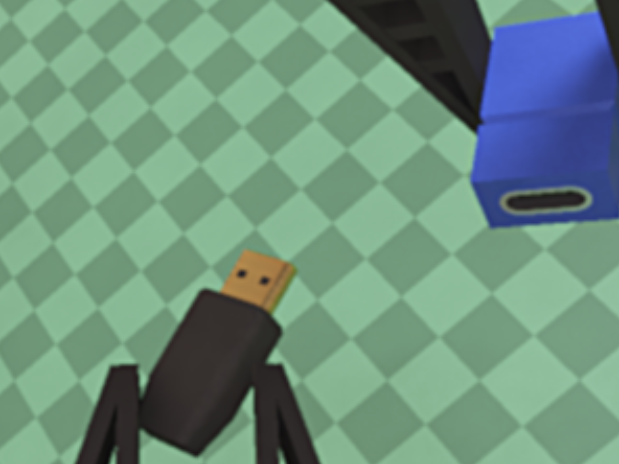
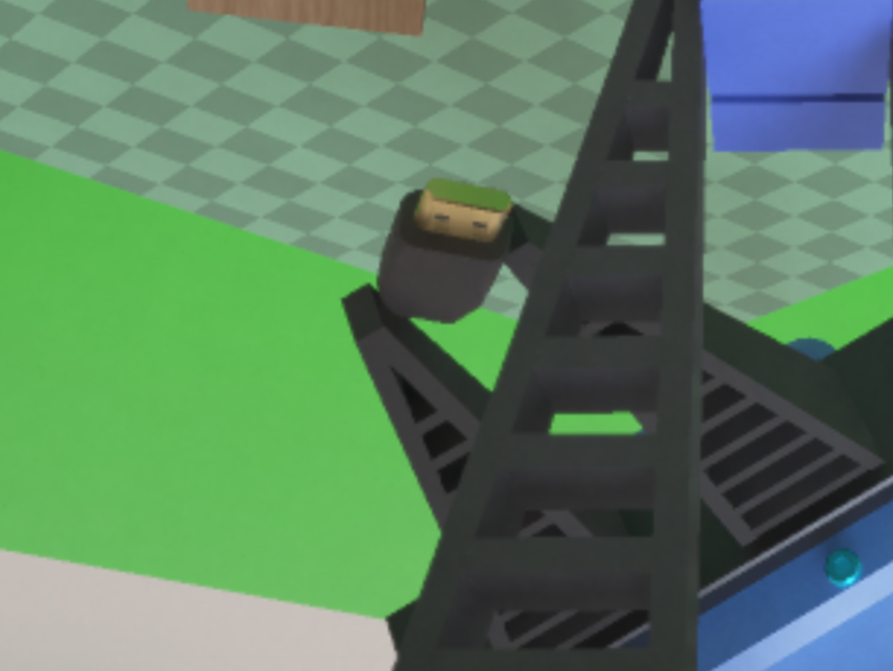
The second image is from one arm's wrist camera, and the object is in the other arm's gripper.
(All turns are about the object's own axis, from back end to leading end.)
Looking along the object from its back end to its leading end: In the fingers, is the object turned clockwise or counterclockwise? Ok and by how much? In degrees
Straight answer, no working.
Counterclockwise, 34°
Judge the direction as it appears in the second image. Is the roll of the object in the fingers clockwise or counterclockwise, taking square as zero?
Clockwise
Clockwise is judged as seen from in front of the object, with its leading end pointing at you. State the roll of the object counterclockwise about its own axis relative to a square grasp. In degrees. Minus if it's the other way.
-34
